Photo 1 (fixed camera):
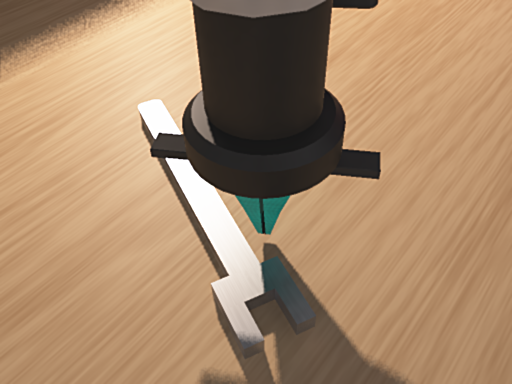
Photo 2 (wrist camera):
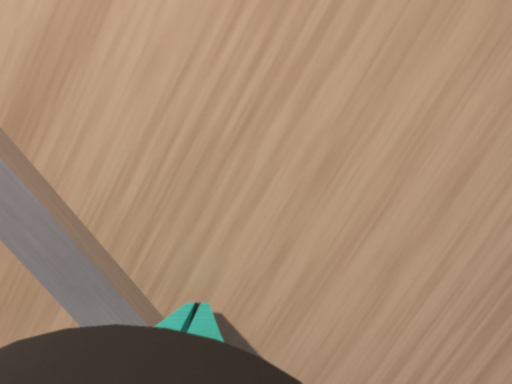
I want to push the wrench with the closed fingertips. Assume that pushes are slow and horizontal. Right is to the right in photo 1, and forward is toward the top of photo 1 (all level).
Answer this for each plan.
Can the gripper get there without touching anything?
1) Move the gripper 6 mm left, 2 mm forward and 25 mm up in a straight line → Yes
